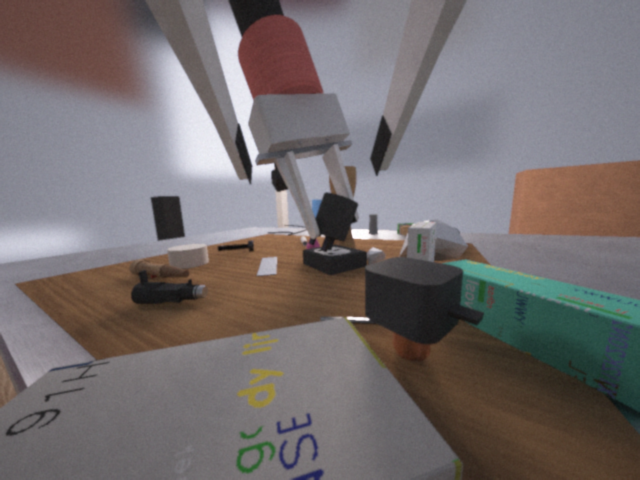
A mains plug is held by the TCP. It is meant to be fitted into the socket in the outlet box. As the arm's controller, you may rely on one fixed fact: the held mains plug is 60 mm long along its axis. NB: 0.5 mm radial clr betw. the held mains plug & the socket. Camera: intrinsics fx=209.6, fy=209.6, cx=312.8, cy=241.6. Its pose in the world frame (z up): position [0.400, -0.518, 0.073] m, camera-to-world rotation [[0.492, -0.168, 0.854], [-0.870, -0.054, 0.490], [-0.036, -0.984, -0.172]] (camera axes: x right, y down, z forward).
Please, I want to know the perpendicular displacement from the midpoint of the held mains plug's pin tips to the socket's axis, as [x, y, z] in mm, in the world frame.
[16.5, -3.1, 0.0]

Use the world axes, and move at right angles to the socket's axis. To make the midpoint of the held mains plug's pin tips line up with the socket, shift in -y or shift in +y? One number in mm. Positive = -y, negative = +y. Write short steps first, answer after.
Move right ≈ 10.0 mm, along [0.44, -0.90, 0.00]
Move away from the camera ≈ 13.5 mm, along [0.90, 0.44, 0.00]
y: 10.0 × -0.9 + 13.5 × 0.44 = -3.1 mm
Answer: 3.1

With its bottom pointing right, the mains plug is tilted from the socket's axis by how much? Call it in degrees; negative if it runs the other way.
-21

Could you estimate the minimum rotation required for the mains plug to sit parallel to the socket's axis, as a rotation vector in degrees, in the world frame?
[-18, -12, 0]

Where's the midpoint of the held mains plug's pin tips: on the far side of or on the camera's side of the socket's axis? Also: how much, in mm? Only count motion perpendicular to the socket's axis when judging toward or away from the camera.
Can't tell exactly from this view: somewhere between 21.0 mm to the camera's side and 2.0 mm to the far side. I'd look again from closer, or from another side.

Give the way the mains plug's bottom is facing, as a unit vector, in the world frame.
[-0.20, 0.30, -0.93]

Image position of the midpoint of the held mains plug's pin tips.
(323, 248)

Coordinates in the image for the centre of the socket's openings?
(331, 250)

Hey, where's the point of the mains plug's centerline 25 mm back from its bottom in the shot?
(330, 227)

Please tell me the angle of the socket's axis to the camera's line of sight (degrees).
78

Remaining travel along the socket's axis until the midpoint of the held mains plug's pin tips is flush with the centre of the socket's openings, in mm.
5.5 mm

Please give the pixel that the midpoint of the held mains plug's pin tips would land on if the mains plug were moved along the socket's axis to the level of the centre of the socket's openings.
(323, 253)
